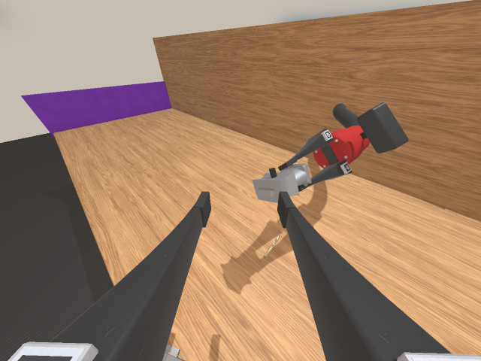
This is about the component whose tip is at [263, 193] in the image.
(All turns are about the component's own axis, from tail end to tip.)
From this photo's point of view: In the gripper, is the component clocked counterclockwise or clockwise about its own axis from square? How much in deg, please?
19 degrees clockwise
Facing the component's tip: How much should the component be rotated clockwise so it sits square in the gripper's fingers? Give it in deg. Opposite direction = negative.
-19
